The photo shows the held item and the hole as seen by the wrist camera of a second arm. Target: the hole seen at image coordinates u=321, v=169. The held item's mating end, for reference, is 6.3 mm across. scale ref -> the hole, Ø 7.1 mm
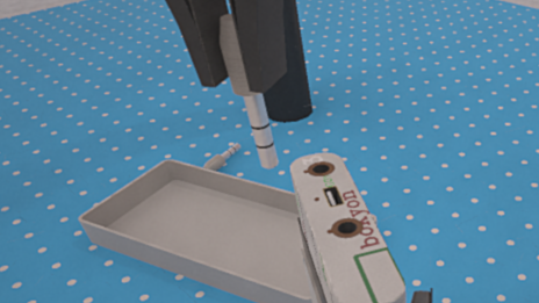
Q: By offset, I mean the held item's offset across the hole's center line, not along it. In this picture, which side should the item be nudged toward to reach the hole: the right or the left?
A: It should be nudged toward the right.
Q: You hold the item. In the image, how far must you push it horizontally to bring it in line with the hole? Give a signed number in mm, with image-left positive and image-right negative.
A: -19.2 mm
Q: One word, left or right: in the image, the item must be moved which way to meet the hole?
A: right
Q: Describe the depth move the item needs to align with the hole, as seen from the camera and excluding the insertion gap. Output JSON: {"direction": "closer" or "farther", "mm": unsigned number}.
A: {"direction": "farther", "mm": 10.4}
